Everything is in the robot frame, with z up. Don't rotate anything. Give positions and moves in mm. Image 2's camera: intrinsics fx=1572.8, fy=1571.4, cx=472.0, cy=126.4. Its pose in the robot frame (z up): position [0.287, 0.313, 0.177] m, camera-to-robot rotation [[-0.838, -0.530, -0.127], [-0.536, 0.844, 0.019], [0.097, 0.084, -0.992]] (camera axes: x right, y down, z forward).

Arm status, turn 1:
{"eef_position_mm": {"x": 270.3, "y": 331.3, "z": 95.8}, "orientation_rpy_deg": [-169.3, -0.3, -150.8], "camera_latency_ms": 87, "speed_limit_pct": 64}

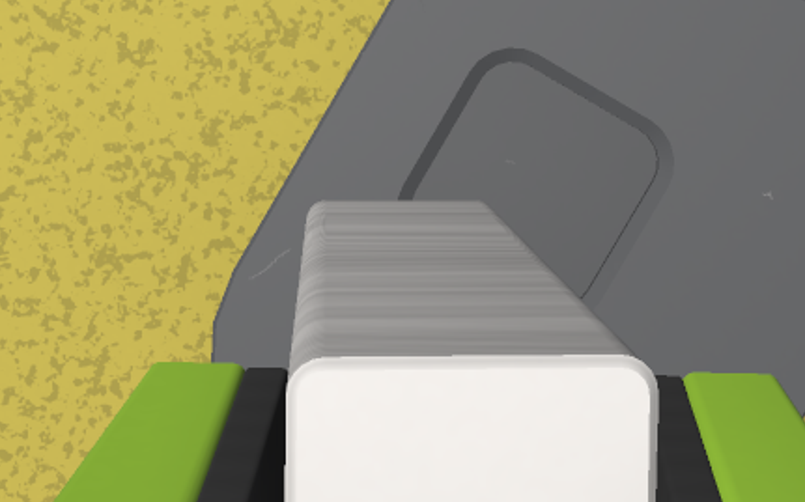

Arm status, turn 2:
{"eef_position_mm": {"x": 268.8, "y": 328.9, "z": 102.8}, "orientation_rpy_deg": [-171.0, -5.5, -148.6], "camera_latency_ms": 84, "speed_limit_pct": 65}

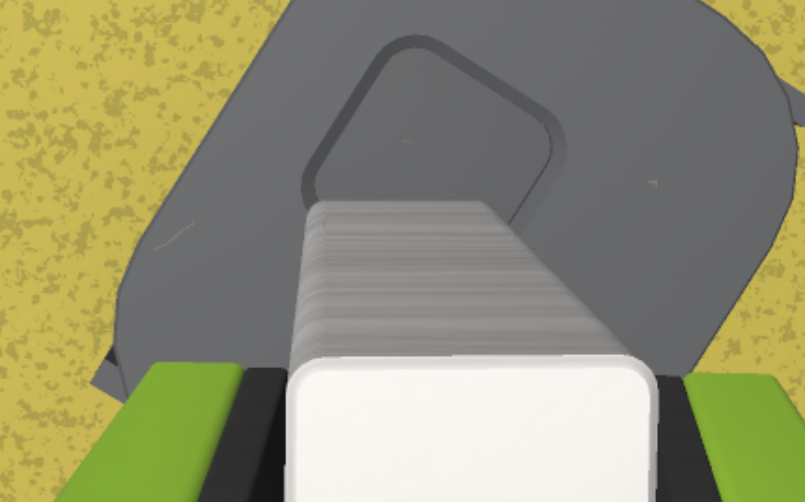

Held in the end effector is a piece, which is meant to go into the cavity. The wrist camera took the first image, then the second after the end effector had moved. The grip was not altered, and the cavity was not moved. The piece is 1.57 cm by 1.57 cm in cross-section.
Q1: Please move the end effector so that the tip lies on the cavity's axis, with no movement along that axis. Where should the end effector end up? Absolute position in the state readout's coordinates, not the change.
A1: {"x": 268.4, "y": 320.1, "z": 102.8}
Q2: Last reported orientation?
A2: [-171.0, -5.5, -148.6]
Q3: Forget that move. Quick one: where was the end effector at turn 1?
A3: {"x": 270.3, "y": 331.3, "z": 95.8}
